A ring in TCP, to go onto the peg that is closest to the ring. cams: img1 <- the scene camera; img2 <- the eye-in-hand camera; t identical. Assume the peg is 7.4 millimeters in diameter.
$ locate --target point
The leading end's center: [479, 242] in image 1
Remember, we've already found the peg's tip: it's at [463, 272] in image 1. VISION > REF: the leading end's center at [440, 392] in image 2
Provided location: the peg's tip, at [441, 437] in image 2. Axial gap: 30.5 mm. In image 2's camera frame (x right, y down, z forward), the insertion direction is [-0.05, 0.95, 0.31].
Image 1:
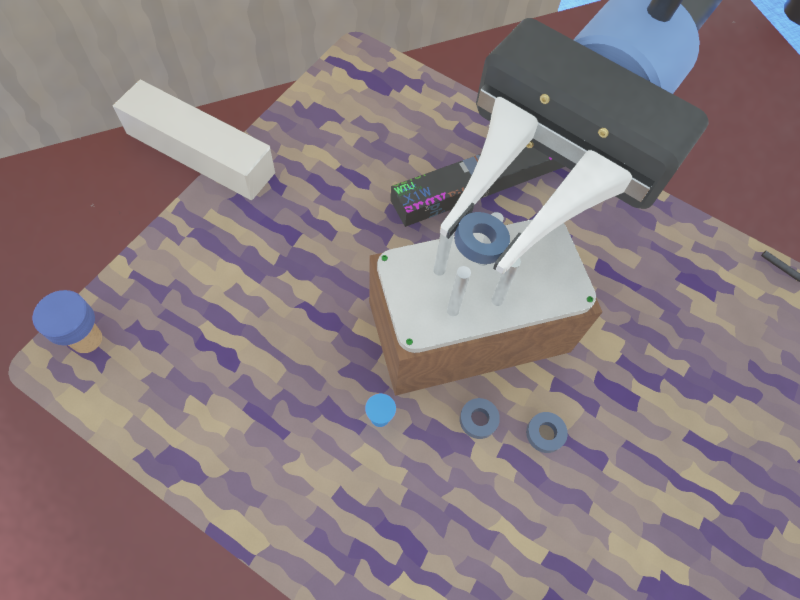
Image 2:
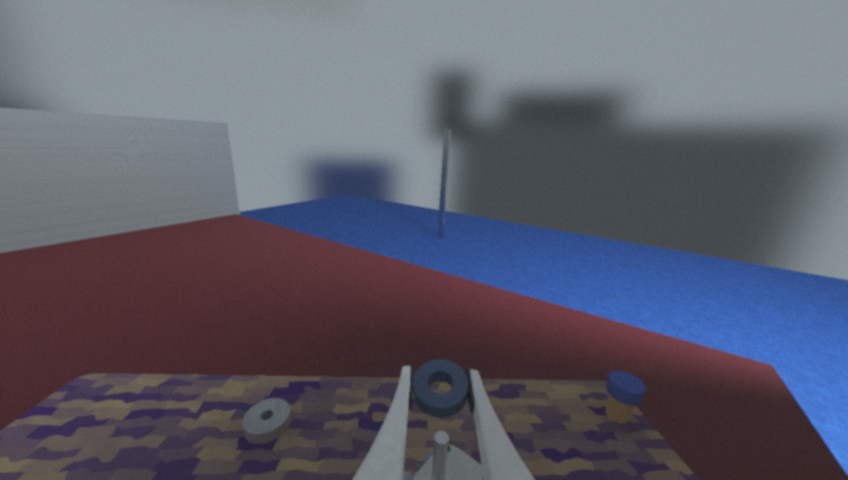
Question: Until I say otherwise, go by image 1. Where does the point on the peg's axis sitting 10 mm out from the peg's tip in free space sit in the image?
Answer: [466, 263]

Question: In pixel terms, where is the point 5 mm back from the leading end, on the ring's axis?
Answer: [482, 236]

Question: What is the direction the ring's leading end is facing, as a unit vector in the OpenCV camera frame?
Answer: [-0.22, 0.52, 0.82]

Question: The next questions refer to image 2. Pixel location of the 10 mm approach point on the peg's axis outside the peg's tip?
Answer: [443, 422]

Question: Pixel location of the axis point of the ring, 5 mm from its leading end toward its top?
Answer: [440, 385]

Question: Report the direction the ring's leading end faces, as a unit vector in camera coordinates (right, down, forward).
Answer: [0.03, 0.87, 0.49]

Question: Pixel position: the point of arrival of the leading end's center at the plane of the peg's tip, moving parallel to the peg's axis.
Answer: [436, 440]

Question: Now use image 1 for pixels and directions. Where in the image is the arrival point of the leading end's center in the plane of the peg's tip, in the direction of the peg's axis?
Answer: [470, 272]

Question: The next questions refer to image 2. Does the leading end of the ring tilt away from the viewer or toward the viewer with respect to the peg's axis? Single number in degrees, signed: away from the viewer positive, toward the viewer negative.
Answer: +11.5

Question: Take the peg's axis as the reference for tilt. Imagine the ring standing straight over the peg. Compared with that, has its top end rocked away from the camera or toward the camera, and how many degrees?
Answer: Toward the camera, 11.5 degrees.

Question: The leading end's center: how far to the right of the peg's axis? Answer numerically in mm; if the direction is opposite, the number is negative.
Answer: -3

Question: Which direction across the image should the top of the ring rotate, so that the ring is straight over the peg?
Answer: Right

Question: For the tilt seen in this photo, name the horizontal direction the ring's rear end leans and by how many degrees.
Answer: Left, 2.9°

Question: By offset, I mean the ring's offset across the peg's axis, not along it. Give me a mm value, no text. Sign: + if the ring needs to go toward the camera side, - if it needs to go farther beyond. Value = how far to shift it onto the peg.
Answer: -2

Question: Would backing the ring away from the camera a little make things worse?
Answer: No
